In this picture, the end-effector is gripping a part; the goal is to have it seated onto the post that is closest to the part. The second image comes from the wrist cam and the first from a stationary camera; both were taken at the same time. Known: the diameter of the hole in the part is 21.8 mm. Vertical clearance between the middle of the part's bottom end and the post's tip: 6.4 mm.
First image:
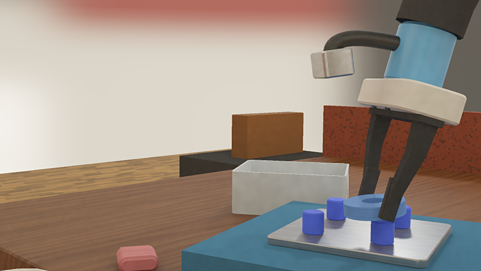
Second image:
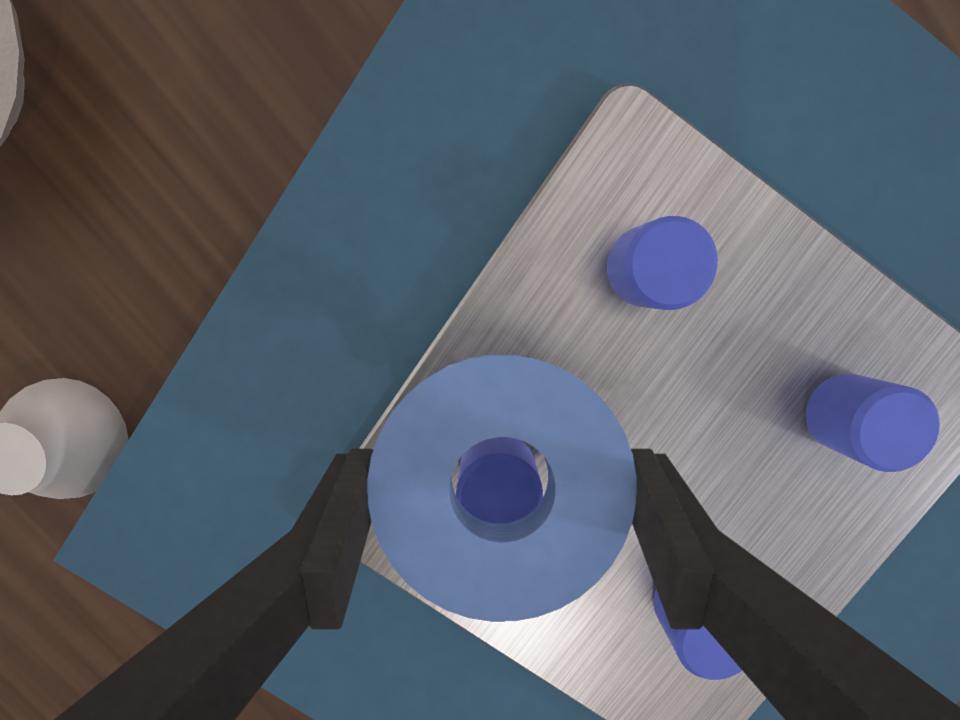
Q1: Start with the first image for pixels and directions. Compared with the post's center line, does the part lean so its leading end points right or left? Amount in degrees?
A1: 6 deg right

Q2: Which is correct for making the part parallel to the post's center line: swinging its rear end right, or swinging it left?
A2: right

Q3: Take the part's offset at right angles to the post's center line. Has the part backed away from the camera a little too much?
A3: No
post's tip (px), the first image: (382, 220)
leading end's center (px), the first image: (374, 213)
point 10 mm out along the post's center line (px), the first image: (383, 209)
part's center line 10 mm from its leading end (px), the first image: (374, 202)
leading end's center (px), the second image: (499, 476)
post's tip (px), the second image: (499, 497)
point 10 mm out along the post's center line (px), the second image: (501, 514)
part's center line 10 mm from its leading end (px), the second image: (502, 487)
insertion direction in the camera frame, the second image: [0.00, -0.15, 0.99]
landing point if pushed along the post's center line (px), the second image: (499, 467)
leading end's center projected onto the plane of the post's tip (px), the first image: (374, 220)
